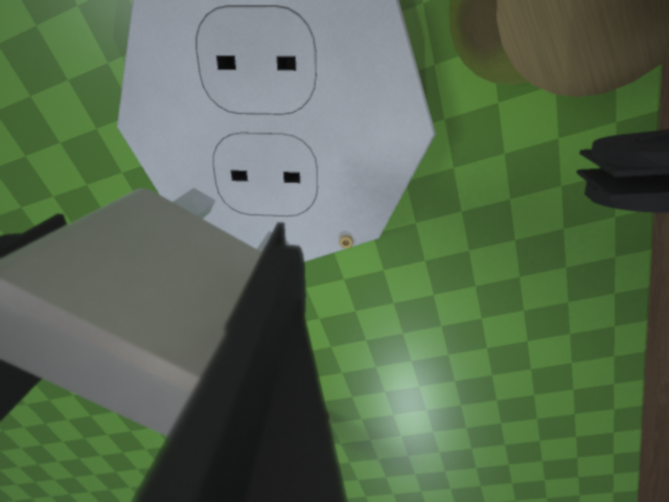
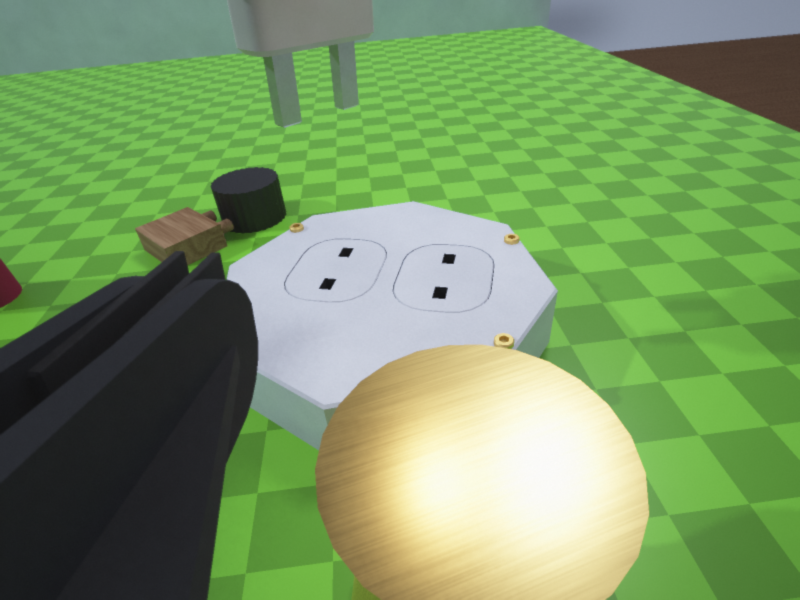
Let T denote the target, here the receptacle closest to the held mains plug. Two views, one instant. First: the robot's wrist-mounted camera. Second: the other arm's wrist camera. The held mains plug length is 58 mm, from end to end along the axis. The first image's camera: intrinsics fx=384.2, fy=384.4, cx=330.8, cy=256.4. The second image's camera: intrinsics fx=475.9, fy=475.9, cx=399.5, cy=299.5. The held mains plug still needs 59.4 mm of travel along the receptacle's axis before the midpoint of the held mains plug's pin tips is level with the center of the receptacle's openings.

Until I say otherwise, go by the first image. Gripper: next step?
Tilt the held mains plug's rear end 2 deg down in the image, pivoting on its tip. Turn it 30 deg counterclockwise, as seen from its rear end. Move the held mains plug 9 mm left and 6 mm down in the image. Then slide it straight in.

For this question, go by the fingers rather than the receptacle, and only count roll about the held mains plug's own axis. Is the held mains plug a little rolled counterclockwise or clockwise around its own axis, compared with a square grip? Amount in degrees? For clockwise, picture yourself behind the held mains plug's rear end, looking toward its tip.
30 deg clockwise

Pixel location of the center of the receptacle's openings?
(265, 176)

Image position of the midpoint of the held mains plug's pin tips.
(240, 220)

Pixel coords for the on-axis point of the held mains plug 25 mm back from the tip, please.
(201, 264)

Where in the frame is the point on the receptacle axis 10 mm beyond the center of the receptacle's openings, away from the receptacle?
(259, 184)

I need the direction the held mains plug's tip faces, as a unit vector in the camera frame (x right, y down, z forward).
[0.11, -0.45, 0.89]

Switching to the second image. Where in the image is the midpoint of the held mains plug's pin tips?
(319, 115)

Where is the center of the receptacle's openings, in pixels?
(337, 267)

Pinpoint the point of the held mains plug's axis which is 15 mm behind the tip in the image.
(312, 58)

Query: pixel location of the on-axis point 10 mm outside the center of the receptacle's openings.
(333, 244)

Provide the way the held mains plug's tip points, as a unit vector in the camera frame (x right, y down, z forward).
[0.02, 0.80, 0.60]

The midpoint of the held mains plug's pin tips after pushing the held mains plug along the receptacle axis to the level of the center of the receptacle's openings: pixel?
(346, 281)

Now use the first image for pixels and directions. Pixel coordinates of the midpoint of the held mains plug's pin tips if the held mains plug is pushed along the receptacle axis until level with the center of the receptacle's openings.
(284, 161)

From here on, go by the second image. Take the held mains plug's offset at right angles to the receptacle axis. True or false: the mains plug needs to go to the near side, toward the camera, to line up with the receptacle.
False

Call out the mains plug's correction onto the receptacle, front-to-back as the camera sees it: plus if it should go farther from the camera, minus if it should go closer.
+10 mm
